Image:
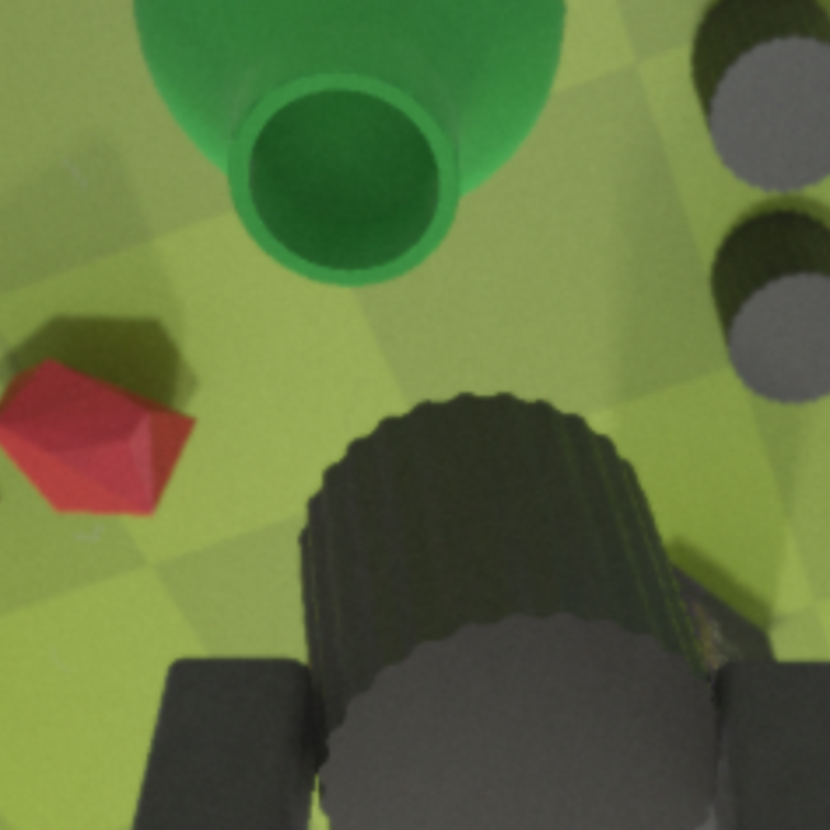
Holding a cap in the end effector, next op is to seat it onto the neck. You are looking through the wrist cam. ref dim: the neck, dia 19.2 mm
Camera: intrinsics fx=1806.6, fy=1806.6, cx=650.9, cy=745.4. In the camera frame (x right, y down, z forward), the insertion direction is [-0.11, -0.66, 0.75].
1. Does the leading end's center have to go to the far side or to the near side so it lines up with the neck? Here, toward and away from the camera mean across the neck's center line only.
near side
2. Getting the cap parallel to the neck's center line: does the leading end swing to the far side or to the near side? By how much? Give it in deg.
near side, 0.6 degrees
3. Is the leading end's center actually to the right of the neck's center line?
yes
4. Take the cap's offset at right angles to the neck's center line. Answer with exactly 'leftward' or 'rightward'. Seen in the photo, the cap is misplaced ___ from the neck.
rightward
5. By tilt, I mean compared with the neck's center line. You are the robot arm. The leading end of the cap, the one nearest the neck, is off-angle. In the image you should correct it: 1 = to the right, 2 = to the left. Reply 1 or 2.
1
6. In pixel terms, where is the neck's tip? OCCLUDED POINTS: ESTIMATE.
(344, 183)
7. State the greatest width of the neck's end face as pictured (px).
237 px
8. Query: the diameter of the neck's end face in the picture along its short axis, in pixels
217 px
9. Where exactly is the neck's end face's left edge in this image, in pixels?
(227, 179)
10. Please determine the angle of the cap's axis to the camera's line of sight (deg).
34.9 degrees
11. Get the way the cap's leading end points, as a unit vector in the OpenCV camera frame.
[-0.19, -0.65, 0.74]
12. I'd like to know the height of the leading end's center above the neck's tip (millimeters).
40.2 mm
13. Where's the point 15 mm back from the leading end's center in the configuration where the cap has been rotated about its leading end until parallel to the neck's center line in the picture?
(486, 683)
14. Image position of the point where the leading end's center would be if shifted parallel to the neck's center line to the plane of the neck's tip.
(460, 281)
